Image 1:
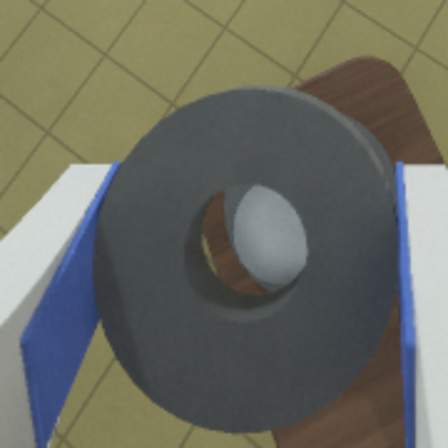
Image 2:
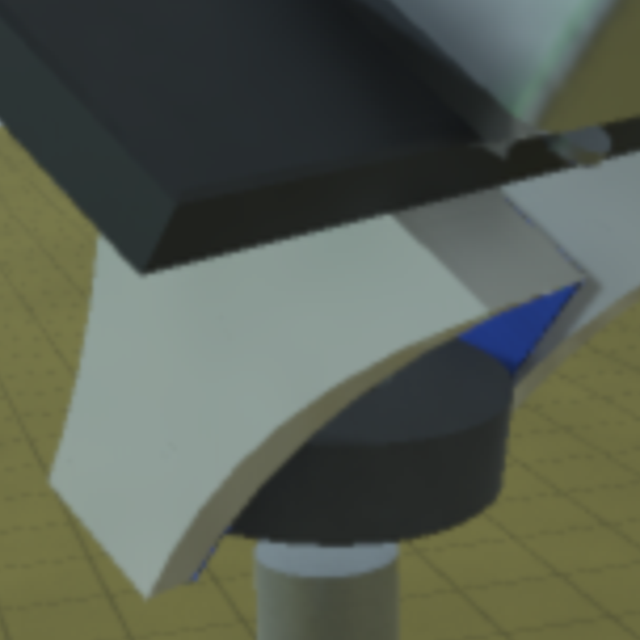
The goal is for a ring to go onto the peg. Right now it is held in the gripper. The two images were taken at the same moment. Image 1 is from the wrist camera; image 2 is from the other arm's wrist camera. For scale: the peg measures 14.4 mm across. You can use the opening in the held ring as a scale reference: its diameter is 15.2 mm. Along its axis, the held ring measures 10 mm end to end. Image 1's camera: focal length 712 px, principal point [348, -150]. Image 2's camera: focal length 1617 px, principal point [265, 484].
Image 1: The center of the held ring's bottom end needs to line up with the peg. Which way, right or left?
Right

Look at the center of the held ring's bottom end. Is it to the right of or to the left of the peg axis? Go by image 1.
Left

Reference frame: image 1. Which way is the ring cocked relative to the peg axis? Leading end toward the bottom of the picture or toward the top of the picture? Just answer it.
Up

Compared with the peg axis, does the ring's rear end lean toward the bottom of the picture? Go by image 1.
Yes

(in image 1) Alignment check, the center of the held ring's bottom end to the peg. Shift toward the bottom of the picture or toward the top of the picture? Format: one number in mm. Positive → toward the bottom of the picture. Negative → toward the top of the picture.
1

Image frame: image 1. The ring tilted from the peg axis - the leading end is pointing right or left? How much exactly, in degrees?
0.0°
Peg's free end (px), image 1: [281, 228]
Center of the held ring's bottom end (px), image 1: [257, 231]
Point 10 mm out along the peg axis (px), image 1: [272, 236]
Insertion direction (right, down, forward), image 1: [0.04, 0.38, 0.93]
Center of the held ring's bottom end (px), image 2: [306, 462]
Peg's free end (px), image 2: [326, 549]
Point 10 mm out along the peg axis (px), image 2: [324, 454]
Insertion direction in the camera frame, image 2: [0.03, 0.94, 0.33]
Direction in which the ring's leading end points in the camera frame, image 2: [-0.06, 0.91, 0.40]
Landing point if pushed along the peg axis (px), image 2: [308, 554]
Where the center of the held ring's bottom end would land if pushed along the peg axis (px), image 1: [267, 224]

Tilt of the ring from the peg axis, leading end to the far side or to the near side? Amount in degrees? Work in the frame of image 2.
Far side, 4.3°

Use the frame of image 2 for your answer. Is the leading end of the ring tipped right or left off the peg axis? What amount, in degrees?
Left, 5.2°

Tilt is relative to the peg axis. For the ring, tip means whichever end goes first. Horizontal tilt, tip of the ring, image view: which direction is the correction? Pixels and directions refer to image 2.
Right
